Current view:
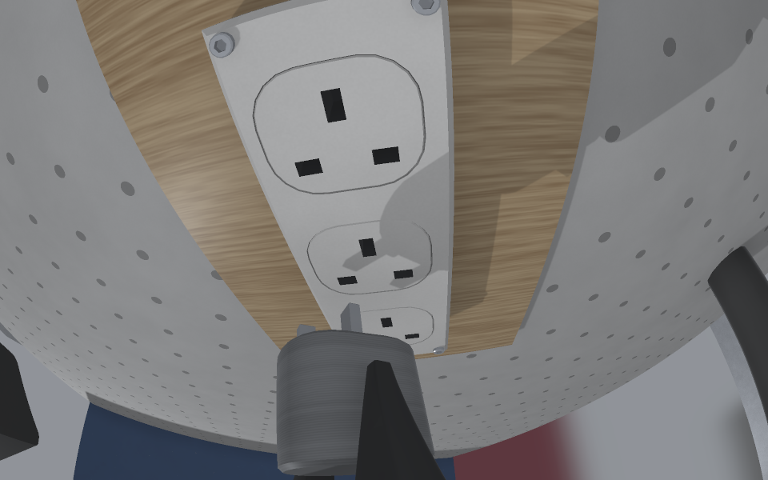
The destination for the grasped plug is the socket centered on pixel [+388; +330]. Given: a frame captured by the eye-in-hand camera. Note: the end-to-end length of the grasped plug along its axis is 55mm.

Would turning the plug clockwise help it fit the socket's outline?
No.
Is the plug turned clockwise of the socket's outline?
Yes.
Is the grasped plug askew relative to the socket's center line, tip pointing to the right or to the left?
left
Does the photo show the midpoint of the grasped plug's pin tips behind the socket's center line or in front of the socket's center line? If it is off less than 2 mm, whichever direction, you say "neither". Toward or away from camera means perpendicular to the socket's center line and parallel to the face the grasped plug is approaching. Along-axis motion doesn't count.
in front
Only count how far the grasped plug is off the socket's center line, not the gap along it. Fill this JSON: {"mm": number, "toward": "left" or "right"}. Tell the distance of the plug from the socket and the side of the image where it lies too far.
{"mm": 19.7, "toward": "left"}
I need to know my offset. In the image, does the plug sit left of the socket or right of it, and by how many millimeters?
Left of it, 19.7 mm
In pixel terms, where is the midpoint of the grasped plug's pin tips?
(341, 319)
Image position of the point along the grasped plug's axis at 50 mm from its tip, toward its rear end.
(355, 454)
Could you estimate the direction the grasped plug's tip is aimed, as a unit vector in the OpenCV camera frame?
[-0.14, -0.70, 0.70]
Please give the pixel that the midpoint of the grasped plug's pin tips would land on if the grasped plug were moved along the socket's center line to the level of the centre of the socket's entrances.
(343, 286)
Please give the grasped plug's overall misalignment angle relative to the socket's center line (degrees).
6°
